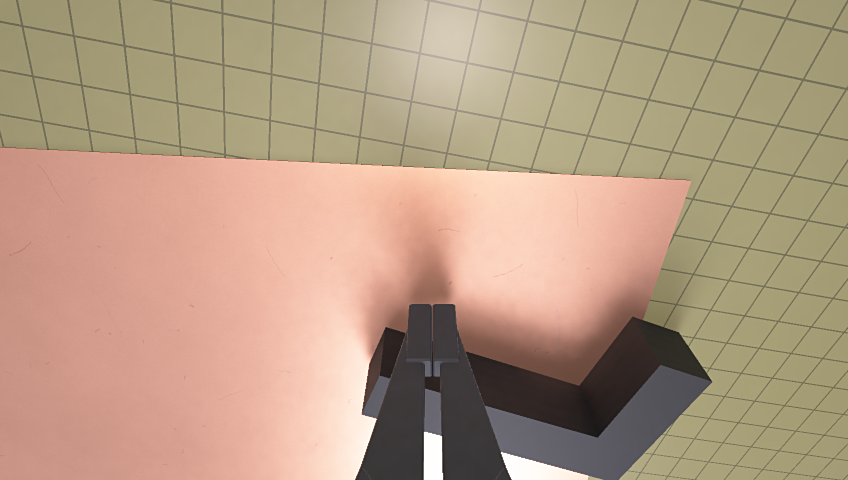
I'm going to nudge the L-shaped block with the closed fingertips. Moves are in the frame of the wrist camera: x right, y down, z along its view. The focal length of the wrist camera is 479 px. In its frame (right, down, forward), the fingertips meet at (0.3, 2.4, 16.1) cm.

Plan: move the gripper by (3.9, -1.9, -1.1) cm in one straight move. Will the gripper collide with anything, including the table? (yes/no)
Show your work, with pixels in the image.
Path of the gripper's tip: (432, 311) to (556, 256)
Height above the table: 0.5 cm to 0.5 cm
Nothing is in the way.
Answer: no

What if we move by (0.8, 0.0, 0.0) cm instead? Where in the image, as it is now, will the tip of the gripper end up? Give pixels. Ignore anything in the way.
(456, 311)
